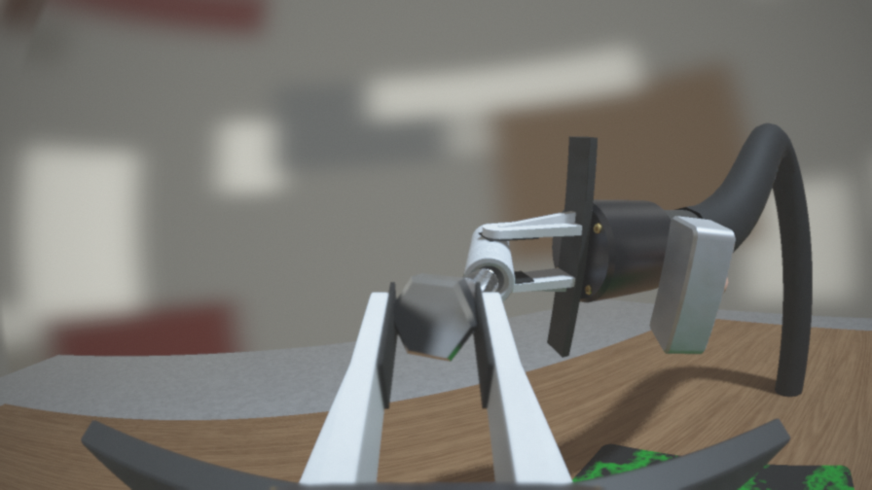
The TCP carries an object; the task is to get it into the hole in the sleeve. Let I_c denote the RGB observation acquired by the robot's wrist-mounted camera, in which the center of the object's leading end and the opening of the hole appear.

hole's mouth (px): (488, 282)
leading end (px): (484, 283)
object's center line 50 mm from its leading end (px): (450, 306)
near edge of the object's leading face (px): (485, 269)
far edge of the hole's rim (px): (487, 296)
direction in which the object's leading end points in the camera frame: [0.31, -0.02, 0.95]
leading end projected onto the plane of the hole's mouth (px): (484, 279)
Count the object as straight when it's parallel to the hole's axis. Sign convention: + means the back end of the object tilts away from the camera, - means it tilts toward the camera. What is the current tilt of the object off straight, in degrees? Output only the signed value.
-14
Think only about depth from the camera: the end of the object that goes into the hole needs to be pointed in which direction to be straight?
Toward the camera
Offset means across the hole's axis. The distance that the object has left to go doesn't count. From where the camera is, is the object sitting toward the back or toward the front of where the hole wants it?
front
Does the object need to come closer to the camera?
No.
